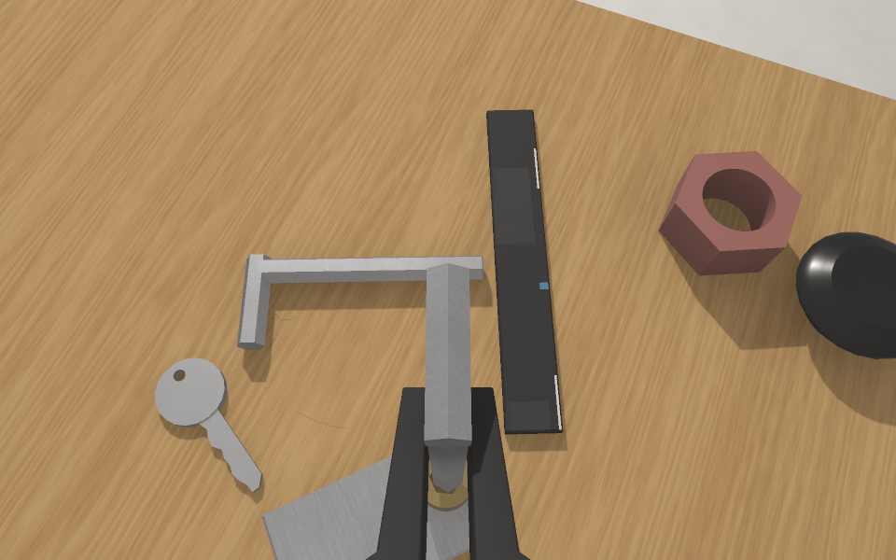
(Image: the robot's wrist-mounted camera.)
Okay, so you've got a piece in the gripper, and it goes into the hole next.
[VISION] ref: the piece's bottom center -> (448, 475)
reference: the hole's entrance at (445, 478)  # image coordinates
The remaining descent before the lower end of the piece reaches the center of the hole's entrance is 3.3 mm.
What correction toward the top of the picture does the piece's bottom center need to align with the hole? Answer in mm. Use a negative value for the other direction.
-0.3
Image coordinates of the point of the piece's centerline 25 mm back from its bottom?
(448, 462)
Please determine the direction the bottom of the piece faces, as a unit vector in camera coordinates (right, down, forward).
[0.00, 0.40, 0.92]
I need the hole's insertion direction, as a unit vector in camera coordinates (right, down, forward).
[0.00, 0.40, 0.92]
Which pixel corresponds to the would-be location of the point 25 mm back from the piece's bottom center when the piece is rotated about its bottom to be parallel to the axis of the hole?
(448, 462)
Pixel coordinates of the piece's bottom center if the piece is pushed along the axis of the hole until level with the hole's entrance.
(448, 477)
